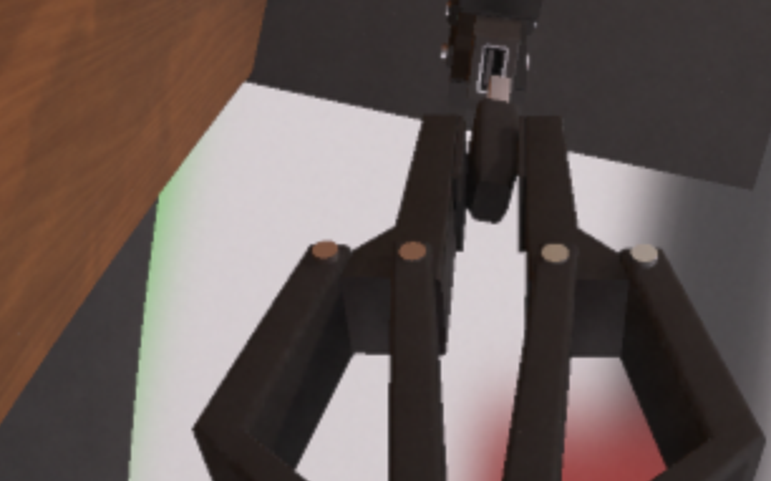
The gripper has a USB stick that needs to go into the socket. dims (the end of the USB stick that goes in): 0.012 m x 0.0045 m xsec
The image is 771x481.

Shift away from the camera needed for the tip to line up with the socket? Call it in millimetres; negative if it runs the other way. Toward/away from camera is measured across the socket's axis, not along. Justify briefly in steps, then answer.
Tip at (495, 97), socket at (492, 70)
Gap along the axis ≈ 8.4 mm
Pushed straight in, it lands at (496, 78)
Its miss has a component of 8.3 px away from the camera
Scale that way ≈ 3.56 px/mm
Offset = 8.3 / 3.56 = 2.3 mm
Answer: -2.3
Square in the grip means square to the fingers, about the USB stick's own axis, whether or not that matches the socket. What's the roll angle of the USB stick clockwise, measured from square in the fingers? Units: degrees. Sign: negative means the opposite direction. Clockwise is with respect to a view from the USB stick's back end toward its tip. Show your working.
Across its tip, its midline runs from (486, 95) to (505, 99)
Square in the fingers, that would run from (486, 97) to (505, 97)
So it's rolled about 12° clockwise
Answer: 12
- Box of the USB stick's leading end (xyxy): [481, 74, 510, 119]
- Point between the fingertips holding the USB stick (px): (492, 153)
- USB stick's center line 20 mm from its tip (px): (493, 147)
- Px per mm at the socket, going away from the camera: 3.6
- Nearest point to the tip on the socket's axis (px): (491, 88)
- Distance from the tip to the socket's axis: 2.6 mm
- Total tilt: 0°
